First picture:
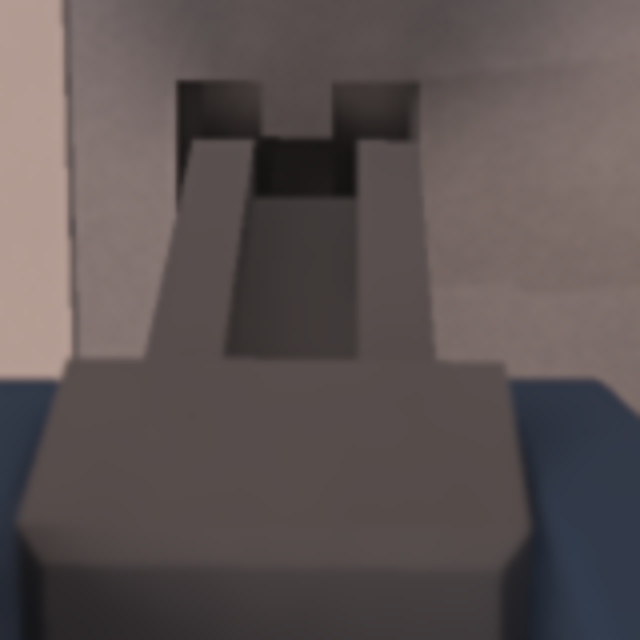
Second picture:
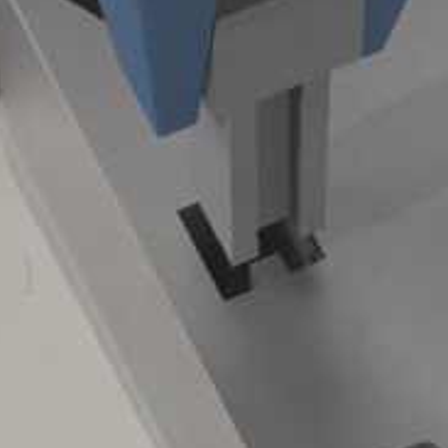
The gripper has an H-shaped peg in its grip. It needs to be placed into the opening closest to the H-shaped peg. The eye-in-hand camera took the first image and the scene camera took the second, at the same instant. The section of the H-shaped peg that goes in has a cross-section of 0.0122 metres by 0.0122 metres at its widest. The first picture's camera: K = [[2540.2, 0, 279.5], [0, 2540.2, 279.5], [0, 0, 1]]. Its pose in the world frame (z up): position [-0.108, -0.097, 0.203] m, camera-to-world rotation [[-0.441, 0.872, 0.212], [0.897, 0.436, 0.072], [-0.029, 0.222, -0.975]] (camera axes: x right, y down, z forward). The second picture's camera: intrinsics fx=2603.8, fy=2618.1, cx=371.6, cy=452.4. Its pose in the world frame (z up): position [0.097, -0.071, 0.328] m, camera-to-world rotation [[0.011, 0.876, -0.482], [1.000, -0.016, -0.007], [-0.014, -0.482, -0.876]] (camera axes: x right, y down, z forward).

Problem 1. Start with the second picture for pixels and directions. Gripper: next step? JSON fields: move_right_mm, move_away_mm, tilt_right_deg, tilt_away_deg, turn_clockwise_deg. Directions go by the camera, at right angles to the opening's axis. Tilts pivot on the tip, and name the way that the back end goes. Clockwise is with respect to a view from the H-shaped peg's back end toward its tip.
{"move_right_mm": -0.8, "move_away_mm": 0.2, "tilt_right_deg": 0, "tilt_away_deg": 0, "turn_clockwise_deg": 0}
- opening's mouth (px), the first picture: (297, 198)
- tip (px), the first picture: (305, 247)
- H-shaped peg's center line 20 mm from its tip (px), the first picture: (296, 379)
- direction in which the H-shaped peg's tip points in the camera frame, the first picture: [0.03, -0.32, 0.95]
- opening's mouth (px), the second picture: (251, 234)
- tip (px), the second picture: (257, 206)
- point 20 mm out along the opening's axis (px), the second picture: (249, 152)
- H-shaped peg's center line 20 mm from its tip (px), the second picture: (255, 121)
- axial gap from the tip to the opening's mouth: 7 mm
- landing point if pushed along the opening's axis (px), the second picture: (257, 235)
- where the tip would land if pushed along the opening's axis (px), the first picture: (308, 207)
